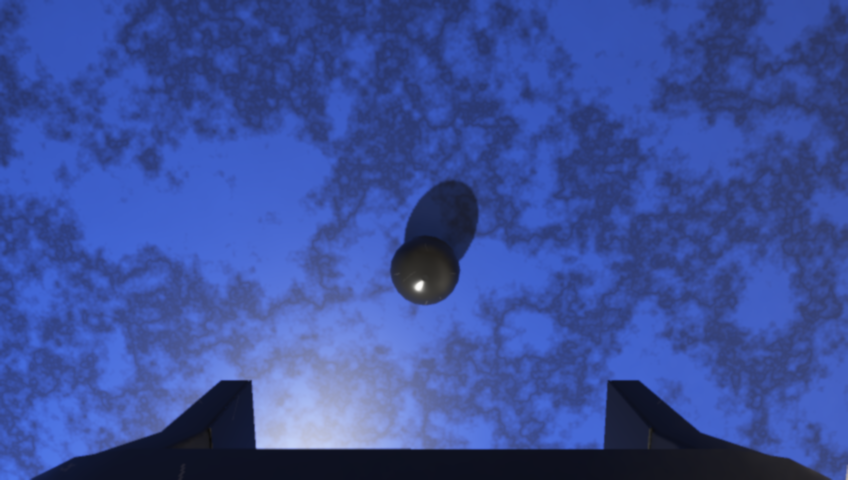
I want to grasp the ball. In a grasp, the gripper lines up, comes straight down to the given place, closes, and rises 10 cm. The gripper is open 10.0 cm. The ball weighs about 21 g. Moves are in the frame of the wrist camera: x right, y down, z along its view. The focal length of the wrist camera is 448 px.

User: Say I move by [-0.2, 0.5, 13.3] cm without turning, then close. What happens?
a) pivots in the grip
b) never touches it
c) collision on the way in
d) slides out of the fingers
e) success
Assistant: b

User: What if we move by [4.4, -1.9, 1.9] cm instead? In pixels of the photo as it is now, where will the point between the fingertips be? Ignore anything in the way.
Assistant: [561, 334]

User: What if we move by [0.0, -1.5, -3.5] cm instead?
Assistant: [431, 410]
